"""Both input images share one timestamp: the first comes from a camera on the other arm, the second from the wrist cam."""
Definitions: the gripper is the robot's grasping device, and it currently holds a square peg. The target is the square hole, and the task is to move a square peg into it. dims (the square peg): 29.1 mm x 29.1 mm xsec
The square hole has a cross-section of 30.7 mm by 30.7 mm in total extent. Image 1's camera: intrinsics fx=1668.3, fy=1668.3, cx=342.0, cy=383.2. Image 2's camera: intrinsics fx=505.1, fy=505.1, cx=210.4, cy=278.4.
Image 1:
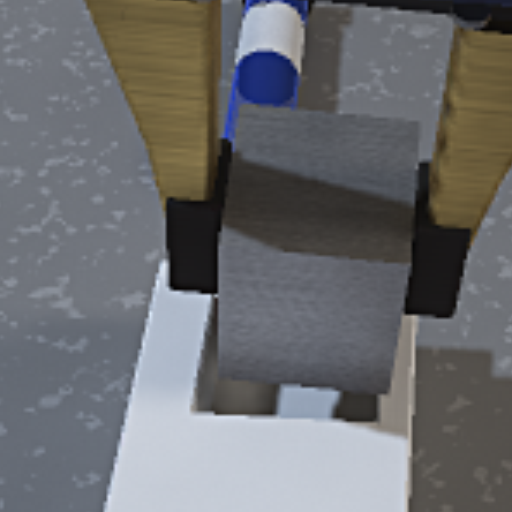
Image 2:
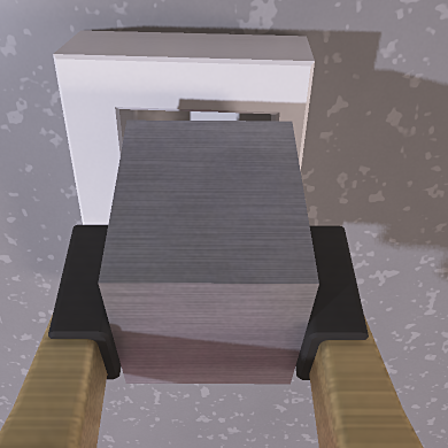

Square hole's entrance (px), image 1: (292, 354)
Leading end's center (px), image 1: (310, 317)
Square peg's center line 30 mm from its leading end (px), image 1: (320, 206)
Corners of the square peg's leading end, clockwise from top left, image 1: (236, 243), (398, 259), (388, 395), (217, 378)
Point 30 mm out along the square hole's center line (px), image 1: (291, 216)
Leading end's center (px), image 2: (209, 184)
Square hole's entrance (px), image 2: (197, 184)
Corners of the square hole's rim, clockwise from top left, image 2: (118, 110), (276, 115), (264, 247), (132, 240)
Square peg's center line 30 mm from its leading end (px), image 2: (208, 308)
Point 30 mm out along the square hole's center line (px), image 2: (181, 269)
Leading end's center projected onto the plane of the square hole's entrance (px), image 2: (211, 170)
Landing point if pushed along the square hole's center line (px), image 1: (310, 343)
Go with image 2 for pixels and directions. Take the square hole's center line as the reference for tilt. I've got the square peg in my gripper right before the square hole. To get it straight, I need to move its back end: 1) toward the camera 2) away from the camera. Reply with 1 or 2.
1
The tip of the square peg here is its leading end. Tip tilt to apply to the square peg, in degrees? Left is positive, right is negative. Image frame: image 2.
-6°
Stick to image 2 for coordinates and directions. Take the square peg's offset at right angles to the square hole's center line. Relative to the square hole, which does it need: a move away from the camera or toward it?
away
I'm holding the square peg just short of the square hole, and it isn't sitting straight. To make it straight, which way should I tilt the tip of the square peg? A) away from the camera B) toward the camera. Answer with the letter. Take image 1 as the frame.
B
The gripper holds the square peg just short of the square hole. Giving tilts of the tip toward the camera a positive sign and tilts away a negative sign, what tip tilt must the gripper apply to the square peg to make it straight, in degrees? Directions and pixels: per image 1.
+14°
